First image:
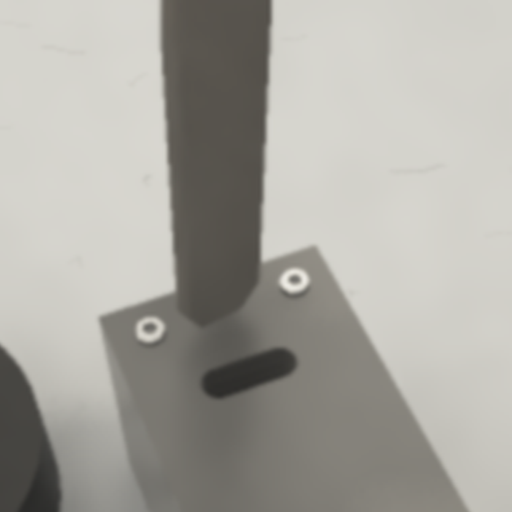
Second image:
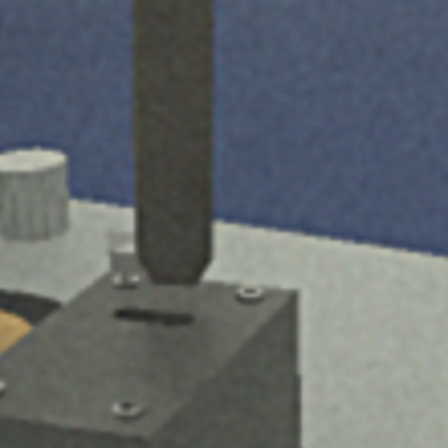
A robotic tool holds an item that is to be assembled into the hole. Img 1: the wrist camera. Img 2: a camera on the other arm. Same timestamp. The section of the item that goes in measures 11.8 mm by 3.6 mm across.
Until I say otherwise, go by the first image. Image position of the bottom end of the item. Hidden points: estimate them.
[218, 312]

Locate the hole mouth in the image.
[249, 372]

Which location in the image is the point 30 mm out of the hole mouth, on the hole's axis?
[246, 198]

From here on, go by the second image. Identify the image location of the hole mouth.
[153, 316]

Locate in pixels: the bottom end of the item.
[174, 282]

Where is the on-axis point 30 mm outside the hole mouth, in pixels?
[143, 114]

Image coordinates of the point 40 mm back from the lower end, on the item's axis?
[172, 17]

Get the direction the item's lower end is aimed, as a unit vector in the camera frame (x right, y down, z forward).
[-0.05, 0.91, 0.40]

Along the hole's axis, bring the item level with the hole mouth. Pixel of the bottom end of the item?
[175, 294]

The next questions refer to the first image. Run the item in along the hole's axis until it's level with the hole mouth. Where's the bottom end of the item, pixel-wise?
[218, 321]

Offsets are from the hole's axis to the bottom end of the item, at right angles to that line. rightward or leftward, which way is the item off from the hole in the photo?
leftward

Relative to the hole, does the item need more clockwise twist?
Yes.

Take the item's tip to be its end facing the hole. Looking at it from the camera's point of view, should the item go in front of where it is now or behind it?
front

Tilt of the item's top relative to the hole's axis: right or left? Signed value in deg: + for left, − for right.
-2

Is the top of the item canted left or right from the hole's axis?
Right

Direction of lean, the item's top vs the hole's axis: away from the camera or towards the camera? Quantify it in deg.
Away, 1°
